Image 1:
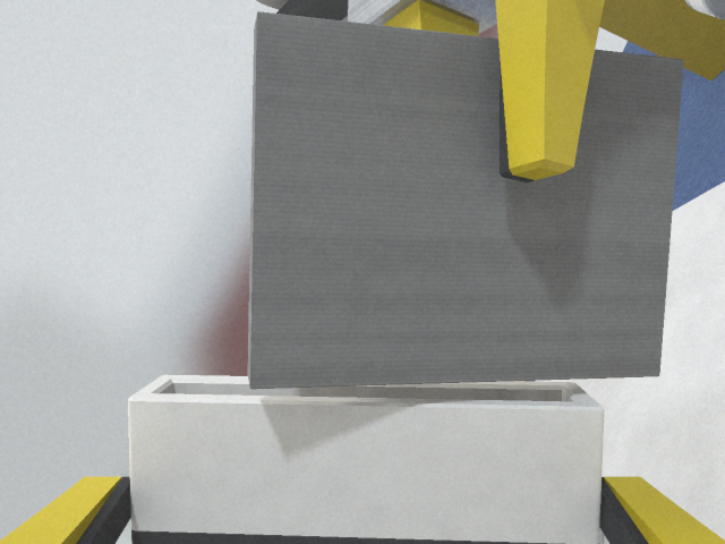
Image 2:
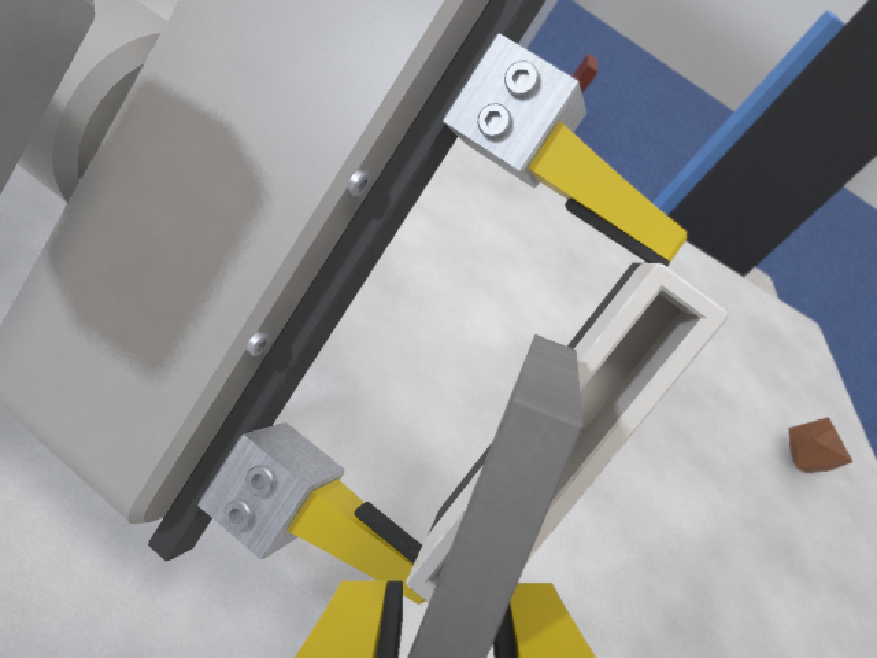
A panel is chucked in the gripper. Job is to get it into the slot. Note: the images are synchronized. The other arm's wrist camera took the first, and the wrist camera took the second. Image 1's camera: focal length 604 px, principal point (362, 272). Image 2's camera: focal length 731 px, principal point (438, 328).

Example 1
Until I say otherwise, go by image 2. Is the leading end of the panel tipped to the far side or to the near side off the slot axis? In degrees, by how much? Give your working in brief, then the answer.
If it were straight, the panel would be seen about 21° from end-on
It's seen about 22° from end-on
Its tail end leans 22 - 21 = 1° to the far side, so its leading end points to the near side
Final answer: Near side, 1°
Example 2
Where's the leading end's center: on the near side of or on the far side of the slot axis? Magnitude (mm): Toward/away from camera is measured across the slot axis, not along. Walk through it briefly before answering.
Image 2: leading end at (485, 516), slot at (558, 456)
Image 1: leading end at (462, 376), slot at (363, 389)
Let g be the gap along the axis, d the offset away from image 2's camera, and s the offset to the right in image 2
s ≈ -9.9 mm
In image 2 it looks 9.4 mm out along the axis: 0.26 g + 0.95 d + 0.15 s = 9.4
In image 1 it looks 1.9 mm out along the axis: 0.96 g + 0.12 d + 0.24 s = 1.9
Solving: g = 3.1 mm, d = 10.6 mm
Final answer: Far side, 10.6 mm
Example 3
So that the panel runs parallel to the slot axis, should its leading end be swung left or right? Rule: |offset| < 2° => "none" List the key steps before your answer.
Leading end at (485, 516)
30 mm back along its center line: (457, 612)
If it were straight, that would be at (461, 606)
The difference has a component of 2.7 px left
At about 8.64 px/mm, that's 2.7 / 8.64 = 0.3 mm
Its tail end leans asin(0.3 / 30) = 1° that way, so its leading end points right
Final answer: none
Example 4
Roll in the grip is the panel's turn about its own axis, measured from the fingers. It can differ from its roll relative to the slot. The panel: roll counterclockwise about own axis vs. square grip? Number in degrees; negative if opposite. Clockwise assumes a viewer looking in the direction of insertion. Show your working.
Across its leading end, its midline runs from (466, 508) to (505, 524)
Square in the fingers, that would run from (464, 515) to (506, 518)
So it's rolled about 20° clockwise
Final answer: -20
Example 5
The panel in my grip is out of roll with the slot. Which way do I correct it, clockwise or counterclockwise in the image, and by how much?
Clockwise, by 16°.
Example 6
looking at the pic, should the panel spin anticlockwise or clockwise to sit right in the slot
clockwise
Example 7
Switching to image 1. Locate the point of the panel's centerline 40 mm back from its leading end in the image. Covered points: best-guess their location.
(476, 86)
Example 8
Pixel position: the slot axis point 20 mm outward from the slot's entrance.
(364, 254)
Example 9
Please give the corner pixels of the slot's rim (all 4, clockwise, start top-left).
(155, 392), (173, 379), (562, 386), (576, 400)
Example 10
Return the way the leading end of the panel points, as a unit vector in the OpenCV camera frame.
[-0.03, 1.00, 0.08]
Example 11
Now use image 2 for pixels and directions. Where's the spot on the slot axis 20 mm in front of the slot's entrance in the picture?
(559, 497)
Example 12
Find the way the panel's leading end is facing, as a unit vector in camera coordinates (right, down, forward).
[0.17, -0.12, 0.98]
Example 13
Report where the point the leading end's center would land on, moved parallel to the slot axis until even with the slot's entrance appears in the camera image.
(487, 509)
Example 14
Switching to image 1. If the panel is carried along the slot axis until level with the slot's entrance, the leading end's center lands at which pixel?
(462, 398)
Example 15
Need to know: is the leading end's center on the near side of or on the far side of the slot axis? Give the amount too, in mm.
Near side, 3.0 mm
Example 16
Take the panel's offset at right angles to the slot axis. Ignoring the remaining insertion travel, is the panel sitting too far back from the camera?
No.
